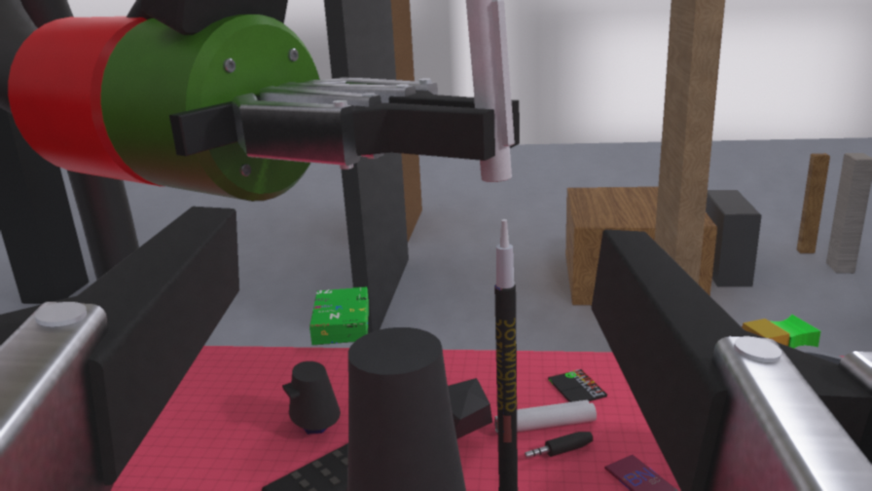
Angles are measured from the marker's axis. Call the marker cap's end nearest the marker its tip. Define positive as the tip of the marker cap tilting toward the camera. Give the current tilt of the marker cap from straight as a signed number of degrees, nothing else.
2
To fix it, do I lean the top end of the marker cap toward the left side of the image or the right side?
Right side
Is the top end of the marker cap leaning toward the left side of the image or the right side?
Left side
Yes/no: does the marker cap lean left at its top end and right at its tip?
yes
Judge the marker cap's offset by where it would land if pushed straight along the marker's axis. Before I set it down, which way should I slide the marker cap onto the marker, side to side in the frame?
Right
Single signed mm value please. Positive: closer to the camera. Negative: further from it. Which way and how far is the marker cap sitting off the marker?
-9
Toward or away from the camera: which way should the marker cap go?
Toward the camera
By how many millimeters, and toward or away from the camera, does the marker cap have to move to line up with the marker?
9 mm toward the camera.
